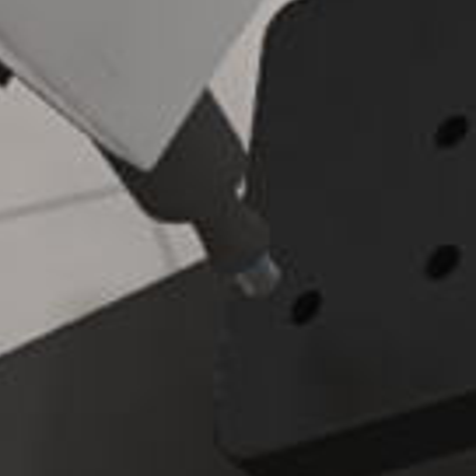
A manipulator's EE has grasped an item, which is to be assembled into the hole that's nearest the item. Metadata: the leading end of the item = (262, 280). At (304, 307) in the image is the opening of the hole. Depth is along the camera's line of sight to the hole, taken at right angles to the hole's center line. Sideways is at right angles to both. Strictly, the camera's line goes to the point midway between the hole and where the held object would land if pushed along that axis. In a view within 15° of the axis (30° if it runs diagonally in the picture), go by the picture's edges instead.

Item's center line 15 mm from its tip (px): (210, 204)
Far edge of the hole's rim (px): (295, 299)
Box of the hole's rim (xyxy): [288, 290, 321, 325]
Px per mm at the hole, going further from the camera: 6.1
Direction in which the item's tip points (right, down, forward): [0.34, 0.48, 0.81]
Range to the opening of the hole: 26.8 cm
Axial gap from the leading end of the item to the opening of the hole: 7.7 mm
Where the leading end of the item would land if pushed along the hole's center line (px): (304, 318)
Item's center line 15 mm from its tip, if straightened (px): (174, 202)
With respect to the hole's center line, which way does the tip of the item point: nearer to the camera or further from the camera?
Further
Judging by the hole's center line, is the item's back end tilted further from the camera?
No
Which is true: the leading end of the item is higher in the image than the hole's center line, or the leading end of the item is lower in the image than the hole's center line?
Lower
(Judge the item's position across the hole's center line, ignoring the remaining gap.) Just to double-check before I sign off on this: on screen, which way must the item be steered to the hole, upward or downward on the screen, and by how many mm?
Upward, 0.9 mm
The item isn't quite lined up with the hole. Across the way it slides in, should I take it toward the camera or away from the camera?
away
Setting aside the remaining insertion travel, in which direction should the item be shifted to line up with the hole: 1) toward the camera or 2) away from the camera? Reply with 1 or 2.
2
